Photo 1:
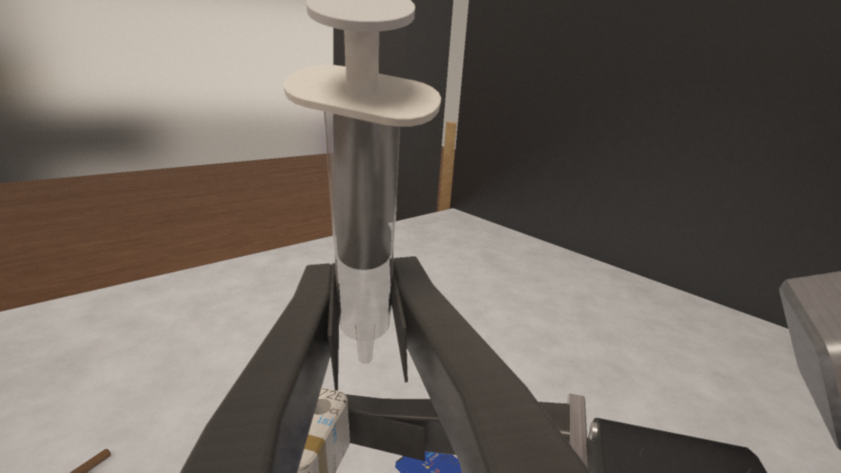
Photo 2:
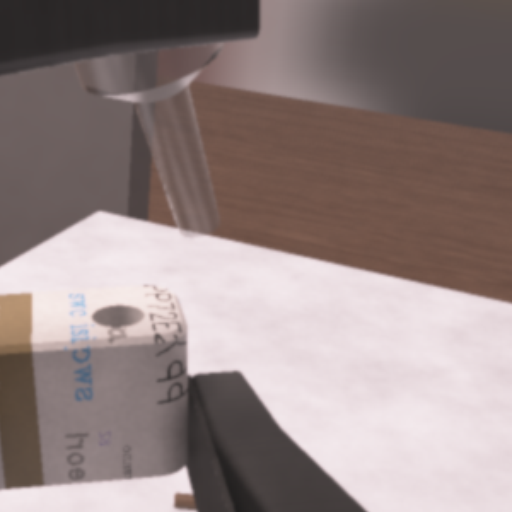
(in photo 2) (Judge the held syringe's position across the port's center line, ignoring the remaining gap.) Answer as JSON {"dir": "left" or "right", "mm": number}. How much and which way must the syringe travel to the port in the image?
{"dir": "left", "mm": 10.0}
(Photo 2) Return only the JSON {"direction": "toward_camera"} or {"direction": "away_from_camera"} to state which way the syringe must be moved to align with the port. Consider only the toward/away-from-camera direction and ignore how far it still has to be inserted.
{"direction": "away_from_camera"}
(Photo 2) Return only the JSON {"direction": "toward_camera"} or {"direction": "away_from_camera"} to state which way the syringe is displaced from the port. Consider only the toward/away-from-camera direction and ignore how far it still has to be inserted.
{"direction": "toward_camera"}
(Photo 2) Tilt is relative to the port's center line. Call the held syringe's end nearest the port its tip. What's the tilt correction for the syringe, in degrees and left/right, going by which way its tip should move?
15° left
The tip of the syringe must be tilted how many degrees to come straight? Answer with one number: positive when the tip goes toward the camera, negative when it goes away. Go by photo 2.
+9°
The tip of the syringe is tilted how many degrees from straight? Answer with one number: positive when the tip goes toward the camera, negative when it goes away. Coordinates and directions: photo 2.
-9°
